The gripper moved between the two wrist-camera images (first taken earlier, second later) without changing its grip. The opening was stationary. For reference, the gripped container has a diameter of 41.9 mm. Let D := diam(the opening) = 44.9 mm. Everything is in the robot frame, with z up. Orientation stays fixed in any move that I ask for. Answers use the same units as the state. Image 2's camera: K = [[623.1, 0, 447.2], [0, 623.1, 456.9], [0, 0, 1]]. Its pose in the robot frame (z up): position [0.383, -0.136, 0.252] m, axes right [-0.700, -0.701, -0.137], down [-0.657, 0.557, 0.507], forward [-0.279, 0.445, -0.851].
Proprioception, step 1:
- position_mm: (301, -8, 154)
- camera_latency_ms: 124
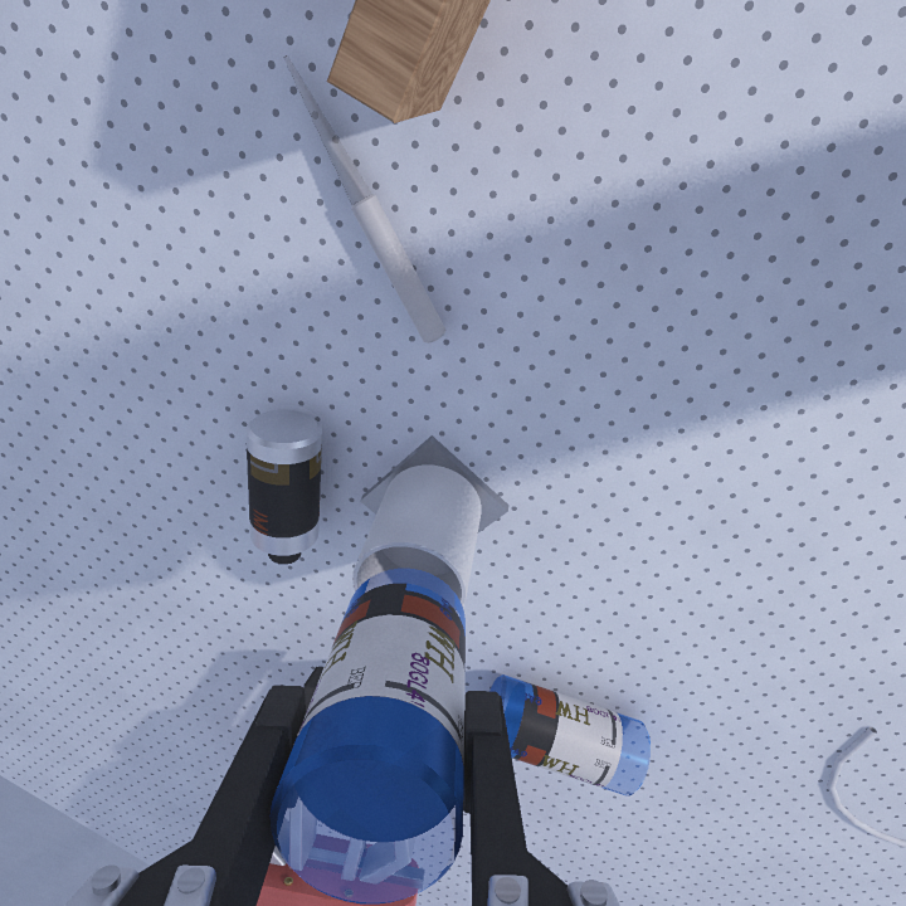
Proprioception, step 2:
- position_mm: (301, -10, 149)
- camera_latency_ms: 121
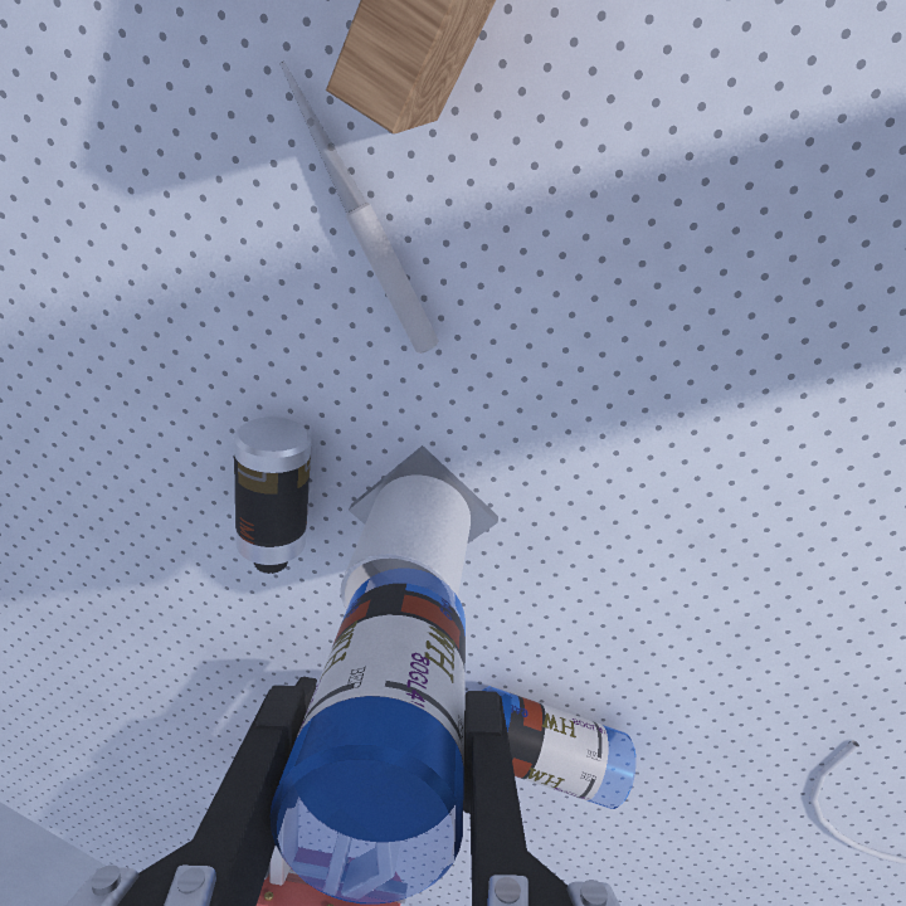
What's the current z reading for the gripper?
149

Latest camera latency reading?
121 ms
